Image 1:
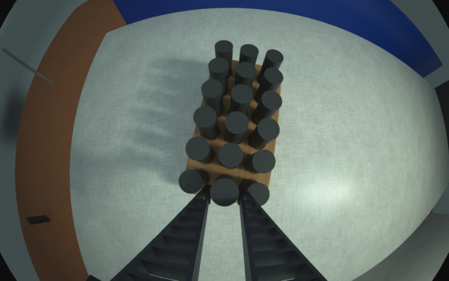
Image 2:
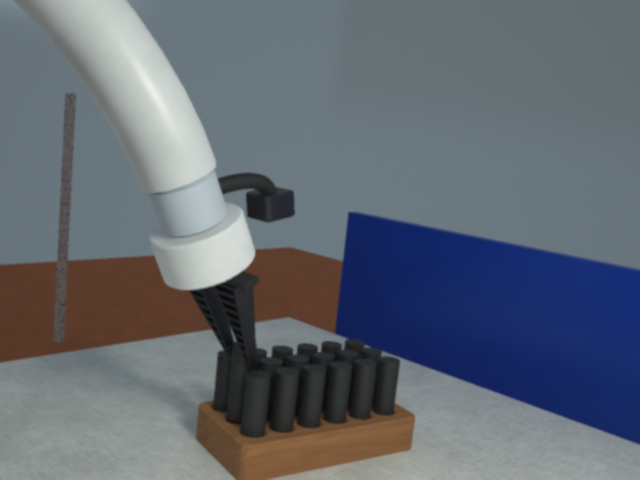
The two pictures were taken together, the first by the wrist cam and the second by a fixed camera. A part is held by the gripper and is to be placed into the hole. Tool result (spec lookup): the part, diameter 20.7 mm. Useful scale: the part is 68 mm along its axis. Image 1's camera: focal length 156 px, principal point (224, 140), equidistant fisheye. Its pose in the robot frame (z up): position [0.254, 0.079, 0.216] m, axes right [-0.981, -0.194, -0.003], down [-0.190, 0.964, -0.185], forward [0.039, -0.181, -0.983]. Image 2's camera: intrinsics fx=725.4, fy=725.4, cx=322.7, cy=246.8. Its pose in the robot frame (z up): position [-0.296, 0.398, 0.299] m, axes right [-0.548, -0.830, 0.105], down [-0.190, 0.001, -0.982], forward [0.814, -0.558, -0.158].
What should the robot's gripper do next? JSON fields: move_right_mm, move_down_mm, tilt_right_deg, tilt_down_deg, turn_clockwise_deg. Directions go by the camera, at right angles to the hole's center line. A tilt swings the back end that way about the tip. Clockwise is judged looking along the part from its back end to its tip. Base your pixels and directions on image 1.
{"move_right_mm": 0.0, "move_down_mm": -0.1, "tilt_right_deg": 0, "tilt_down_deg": 0, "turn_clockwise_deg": 0}
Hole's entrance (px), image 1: (224, 183)
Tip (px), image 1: (224, 183)
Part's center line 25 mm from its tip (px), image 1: (224, 186)
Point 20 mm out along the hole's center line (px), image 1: (224, 185)
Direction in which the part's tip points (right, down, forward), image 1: [0.00, 0.18, 0.98]
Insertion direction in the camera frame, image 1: [0.00, 0.19, 0.98]
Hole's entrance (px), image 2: (238, 419)
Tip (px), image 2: (238, 416)
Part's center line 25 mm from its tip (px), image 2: (240, 390)
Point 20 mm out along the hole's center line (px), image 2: (240, 398)
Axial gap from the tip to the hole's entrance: 2.4 mm
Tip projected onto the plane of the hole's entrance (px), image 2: (238, 419)
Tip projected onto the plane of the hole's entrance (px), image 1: (224, 183)
